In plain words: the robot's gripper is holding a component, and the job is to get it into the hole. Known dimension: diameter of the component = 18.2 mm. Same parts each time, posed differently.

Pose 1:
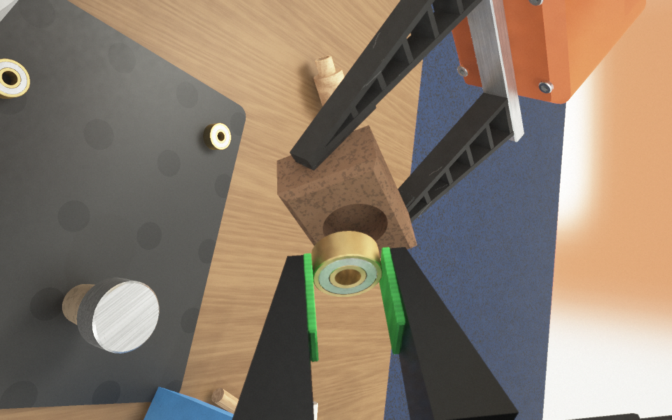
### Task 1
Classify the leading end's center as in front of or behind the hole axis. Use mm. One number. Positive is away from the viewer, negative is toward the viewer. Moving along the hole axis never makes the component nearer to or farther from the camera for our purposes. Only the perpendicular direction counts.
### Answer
-2
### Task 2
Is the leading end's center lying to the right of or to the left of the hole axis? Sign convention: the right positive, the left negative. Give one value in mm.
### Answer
-4
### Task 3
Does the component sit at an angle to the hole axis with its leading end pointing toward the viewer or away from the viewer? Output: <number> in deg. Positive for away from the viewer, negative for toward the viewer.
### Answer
0
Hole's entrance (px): (355, 226)

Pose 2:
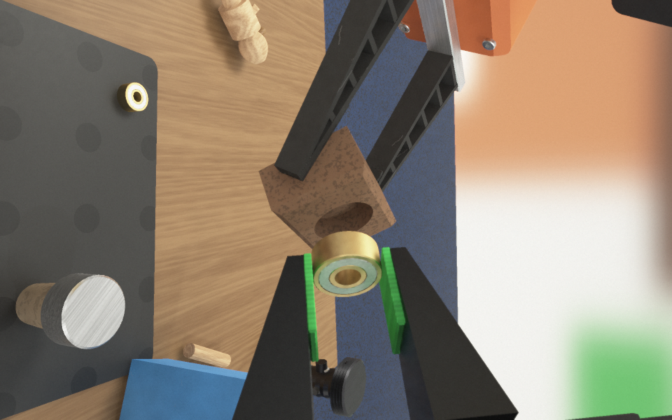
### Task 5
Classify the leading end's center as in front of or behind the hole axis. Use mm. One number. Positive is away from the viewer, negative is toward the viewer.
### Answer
-10
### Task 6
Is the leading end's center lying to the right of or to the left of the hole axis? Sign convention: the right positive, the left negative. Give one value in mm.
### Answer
-3
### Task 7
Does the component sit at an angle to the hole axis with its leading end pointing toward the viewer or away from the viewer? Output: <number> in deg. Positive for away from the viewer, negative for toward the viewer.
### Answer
15
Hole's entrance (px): (344, 221)

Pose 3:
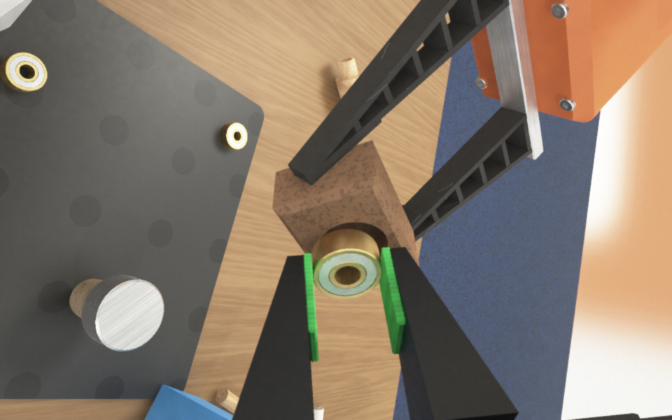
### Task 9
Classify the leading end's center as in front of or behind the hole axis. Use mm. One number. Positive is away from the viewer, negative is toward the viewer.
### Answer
0
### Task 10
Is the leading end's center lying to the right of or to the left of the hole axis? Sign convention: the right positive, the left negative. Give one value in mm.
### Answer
-2
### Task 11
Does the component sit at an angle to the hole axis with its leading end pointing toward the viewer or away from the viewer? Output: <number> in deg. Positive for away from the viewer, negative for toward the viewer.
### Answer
8
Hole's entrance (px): (353, 245)

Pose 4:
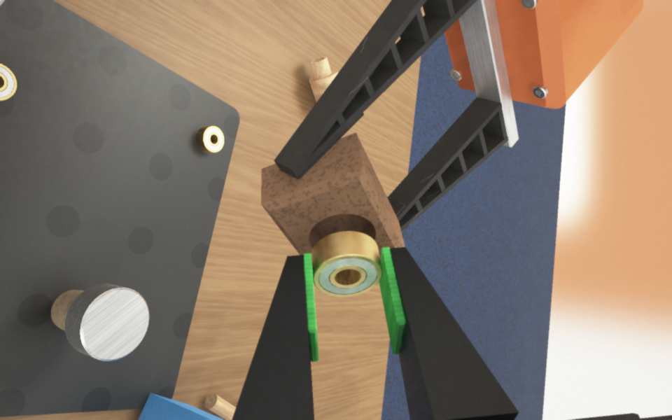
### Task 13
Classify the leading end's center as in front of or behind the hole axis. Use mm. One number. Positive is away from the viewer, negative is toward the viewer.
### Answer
0
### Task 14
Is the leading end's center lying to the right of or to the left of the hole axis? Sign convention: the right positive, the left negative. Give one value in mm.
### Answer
0
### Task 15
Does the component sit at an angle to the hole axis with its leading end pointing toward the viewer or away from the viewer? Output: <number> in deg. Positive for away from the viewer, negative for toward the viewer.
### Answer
0
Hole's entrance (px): (342, 237)

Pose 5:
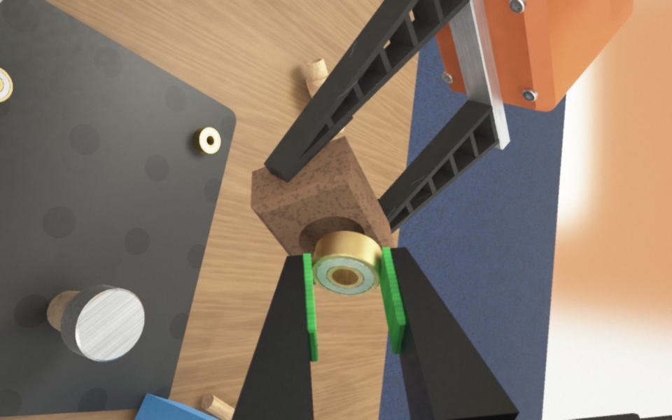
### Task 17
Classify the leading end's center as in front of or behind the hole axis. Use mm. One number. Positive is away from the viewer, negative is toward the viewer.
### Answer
-1
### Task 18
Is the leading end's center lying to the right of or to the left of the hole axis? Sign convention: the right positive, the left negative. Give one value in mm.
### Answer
4
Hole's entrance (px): (332, 239)

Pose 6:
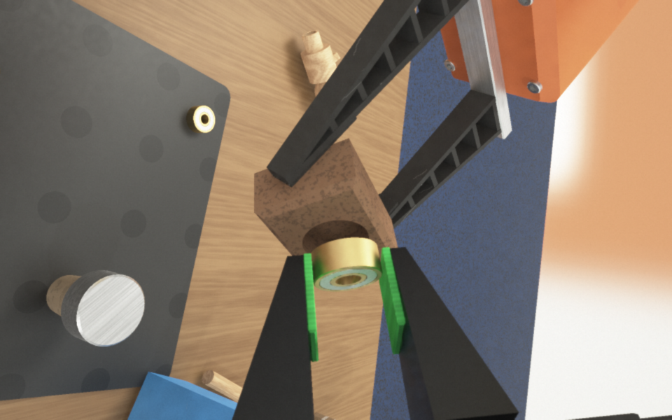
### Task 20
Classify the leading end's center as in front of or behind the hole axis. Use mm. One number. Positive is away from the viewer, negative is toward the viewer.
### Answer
-3
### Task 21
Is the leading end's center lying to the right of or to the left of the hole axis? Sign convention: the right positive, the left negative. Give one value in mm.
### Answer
2
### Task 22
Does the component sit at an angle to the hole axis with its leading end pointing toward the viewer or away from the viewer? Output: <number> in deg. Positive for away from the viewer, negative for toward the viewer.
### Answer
-13
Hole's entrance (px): (335, 241)

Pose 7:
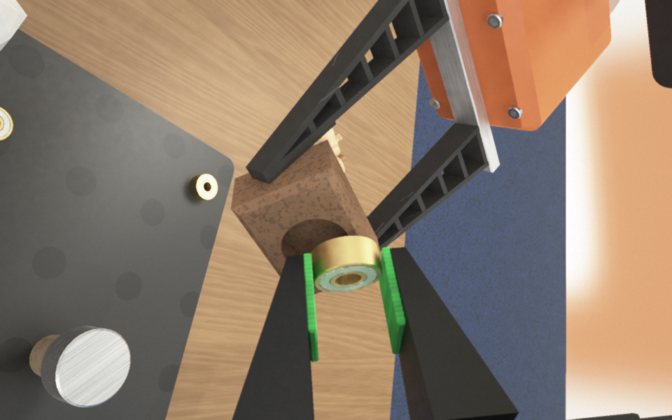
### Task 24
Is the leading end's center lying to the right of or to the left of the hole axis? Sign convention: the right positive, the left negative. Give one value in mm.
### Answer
7
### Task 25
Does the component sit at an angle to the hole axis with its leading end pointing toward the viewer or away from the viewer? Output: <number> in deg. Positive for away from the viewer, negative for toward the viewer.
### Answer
-21
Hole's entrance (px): (315, 245)

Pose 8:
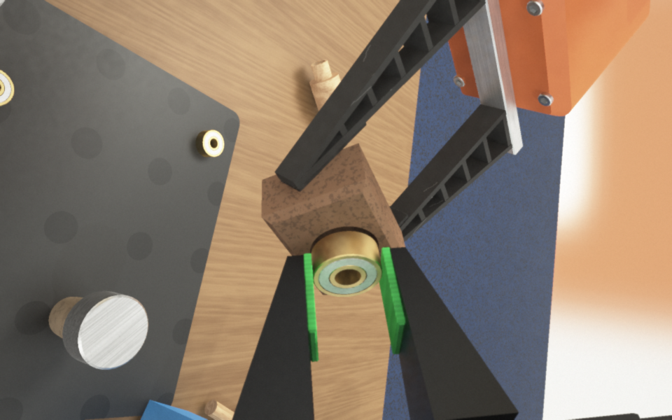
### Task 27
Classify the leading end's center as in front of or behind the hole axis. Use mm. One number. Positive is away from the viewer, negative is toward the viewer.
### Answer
0
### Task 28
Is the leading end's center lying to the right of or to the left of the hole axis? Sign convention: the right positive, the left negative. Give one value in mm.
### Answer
0
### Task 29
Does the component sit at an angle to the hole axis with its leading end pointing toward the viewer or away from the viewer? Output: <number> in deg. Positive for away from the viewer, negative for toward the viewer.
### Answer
0
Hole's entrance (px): (344, 249)
